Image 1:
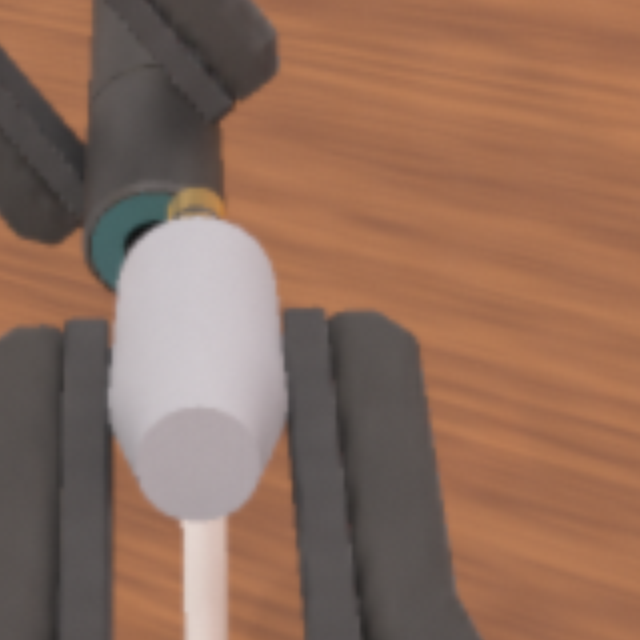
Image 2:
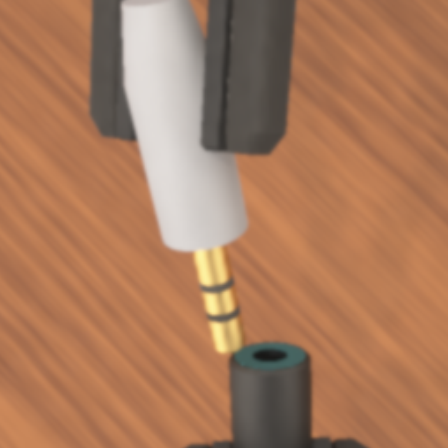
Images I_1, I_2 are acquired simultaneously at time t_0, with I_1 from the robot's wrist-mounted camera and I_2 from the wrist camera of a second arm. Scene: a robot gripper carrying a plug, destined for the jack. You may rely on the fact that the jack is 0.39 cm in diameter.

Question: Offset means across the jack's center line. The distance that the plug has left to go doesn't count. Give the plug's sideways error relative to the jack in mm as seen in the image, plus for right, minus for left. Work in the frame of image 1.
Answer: +2.6 mm

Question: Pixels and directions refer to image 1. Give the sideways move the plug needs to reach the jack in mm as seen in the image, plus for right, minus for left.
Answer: -2.6 mm

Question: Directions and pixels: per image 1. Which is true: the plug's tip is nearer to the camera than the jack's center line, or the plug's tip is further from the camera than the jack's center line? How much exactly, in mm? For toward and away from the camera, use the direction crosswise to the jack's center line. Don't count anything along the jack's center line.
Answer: 3.3 mm nearer

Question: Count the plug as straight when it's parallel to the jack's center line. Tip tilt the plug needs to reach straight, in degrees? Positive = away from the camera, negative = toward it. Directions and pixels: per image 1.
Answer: -14°
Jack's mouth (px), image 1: (154, 247)
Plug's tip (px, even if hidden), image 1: (196, 212)
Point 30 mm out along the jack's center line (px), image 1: (157, 570)
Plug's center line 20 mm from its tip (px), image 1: (197, 331)
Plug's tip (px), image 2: (231, 347)
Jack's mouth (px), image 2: (269, 355)
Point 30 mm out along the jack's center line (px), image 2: (263, 68)
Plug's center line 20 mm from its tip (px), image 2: (192, 174)
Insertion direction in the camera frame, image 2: [0.02, 0.92, 0.39]
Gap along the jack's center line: 1.5 mm
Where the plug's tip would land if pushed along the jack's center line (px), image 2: (231, 359)
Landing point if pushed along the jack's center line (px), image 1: (196, 200)
